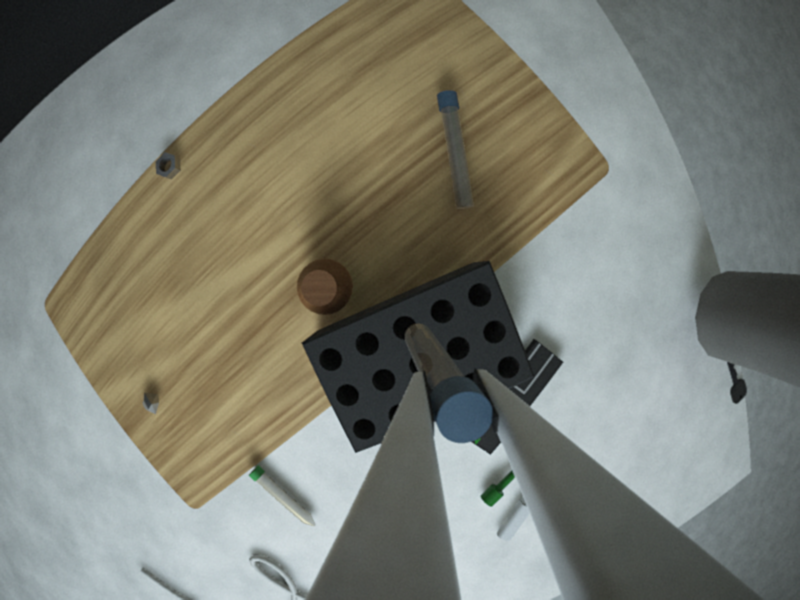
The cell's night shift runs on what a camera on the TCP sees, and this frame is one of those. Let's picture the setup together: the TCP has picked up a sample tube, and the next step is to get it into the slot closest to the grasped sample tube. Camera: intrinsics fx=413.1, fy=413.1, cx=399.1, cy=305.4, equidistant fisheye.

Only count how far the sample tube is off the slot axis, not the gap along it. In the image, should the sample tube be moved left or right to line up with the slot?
Left
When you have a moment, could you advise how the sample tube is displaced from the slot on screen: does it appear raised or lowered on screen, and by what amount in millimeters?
Raised, 3 mm
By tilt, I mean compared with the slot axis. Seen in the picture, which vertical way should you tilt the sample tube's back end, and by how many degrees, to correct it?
Up, 5°
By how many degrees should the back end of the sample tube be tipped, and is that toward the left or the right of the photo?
5°, toward the left.
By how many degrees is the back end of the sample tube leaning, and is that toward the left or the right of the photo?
5°, toward the right.
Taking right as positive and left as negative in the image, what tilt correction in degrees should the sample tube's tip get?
5°
